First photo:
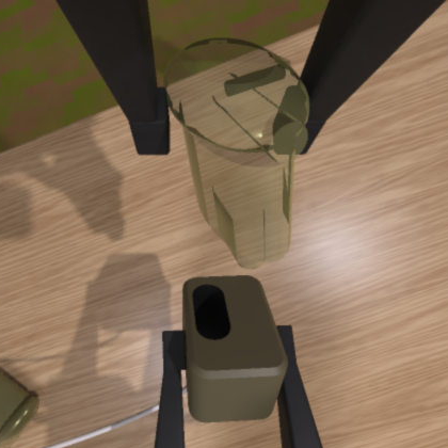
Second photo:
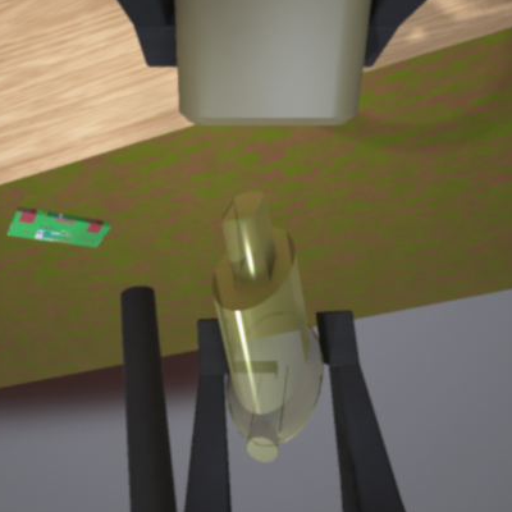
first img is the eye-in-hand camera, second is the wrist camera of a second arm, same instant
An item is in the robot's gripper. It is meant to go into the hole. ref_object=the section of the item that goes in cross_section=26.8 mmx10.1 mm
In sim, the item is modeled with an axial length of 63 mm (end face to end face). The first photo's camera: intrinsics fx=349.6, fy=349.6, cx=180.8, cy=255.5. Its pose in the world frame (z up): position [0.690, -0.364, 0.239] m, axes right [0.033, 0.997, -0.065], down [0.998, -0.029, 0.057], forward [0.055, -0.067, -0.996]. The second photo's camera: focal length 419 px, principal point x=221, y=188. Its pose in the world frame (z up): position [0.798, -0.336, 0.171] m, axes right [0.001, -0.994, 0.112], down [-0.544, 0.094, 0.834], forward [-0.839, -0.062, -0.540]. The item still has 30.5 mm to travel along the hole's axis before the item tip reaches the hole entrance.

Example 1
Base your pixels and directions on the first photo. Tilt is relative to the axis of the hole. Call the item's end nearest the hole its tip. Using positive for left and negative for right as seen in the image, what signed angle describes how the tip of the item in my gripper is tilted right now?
-9°

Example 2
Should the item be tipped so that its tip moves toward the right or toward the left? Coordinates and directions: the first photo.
Its tip should move toward the left.

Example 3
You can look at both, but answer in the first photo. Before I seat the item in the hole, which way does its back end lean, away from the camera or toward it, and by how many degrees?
Toward the camera, by 9 degrees.

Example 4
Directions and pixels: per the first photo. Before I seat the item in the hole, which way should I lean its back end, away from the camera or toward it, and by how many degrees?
Away from the camera, by 9 degrees.

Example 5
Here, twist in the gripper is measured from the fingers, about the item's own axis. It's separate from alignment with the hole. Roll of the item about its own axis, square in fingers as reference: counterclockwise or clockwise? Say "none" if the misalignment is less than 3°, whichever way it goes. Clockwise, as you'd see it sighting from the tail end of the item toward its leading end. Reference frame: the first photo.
counterclockwise

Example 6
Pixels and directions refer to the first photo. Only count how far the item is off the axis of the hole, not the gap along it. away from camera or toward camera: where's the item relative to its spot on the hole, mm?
away from camera, 5.8 mm

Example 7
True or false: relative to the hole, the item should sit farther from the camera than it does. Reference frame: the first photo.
False

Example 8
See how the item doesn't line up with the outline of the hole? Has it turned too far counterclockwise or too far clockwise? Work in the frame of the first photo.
counterclockwise

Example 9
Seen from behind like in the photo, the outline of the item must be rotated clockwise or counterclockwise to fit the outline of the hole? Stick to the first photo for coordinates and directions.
clockwise

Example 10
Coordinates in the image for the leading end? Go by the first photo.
x=241, y=244

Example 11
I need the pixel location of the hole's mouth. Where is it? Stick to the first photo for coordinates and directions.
x=210, y=309

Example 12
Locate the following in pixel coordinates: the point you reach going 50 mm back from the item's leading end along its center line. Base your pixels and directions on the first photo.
x=228, y=112

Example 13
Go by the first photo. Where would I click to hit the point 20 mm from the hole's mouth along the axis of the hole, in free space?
x=213, y=273

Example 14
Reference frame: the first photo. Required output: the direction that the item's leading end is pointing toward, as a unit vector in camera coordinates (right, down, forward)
[0.19, 0.68, 0.71]

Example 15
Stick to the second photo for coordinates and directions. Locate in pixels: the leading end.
x=244, y=204

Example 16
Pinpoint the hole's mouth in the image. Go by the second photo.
x=286, y=100

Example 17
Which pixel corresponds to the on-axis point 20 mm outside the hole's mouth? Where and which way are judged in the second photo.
x=282, y=174

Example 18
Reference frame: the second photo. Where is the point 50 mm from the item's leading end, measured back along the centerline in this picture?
x=272, y=351

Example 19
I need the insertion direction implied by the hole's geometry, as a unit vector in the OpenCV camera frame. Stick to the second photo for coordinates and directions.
[0.00, -0.93, -0.36]

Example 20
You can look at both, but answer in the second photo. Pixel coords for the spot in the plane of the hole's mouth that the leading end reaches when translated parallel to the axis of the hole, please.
x=246, y=98

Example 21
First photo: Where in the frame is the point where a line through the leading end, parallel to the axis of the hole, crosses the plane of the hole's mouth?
x=233, y=302
